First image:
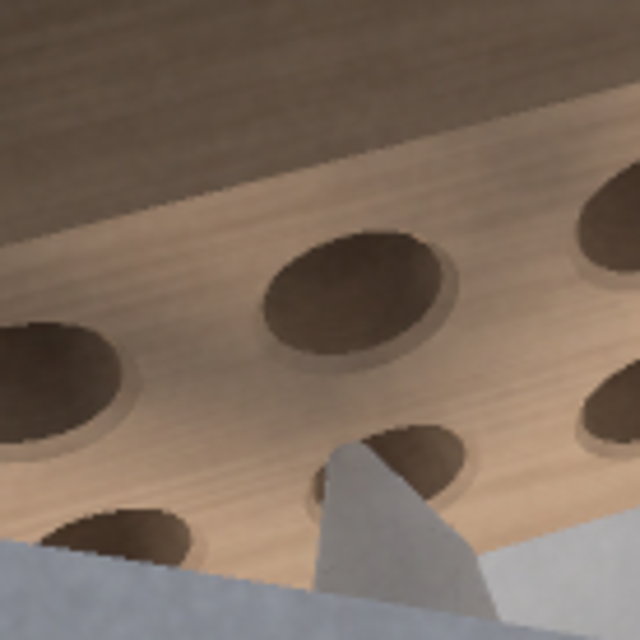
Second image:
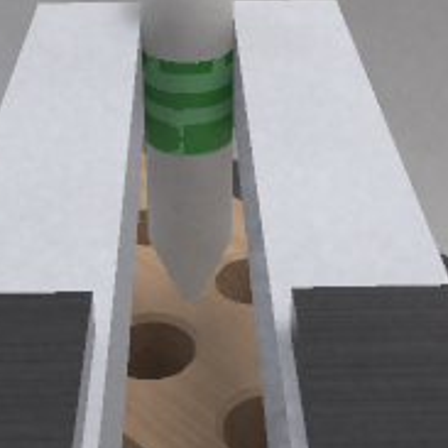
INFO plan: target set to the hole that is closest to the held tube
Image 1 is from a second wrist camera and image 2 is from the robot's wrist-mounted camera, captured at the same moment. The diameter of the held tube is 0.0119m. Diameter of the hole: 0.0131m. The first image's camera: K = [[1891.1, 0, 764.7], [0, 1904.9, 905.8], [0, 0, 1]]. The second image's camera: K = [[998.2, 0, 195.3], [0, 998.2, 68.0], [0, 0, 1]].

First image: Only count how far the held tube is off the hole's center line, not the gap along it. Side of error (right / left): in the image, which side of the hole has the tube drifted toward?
Left
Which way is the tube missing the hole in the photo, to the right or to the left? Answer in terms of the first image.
It's missing it to the left.
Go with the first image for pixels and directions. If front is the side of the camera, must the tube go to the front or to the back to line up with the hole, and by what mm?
To the front, 4.4 mm.
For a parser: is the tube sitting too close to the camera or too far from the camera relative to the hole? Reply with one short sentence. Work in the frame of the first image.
It is too far from the camera.
